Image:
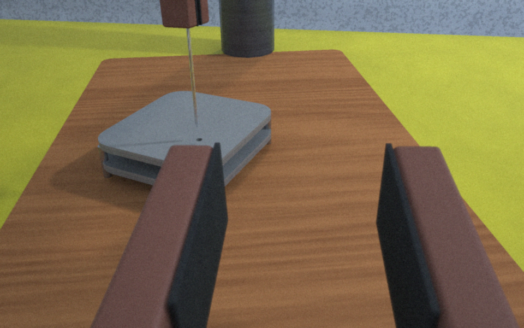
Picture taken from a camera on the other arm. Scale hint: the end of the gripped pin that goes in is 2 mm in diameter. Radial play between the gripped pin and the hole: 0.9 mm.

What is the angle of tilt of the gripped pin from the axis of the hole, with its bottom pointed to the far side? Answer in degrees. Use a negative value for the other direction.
0
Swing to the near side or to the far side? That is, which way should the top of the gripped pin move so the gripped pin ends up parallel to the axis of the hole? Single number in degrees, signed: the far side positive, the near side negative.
0
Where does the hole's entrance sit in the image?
[199, 139]
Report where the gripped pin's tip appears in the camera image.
[197, 128]
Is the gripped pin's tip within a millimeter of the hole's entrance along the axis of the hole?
no
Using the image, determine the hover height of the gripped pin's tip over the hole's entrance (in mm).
8 mm
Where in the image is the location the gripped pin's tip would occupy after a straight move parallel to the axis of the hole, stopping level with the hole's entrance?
[198, 139]
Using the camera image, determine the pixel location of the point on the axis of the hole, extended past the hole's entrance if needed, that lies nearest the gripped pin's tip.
[198, 128]
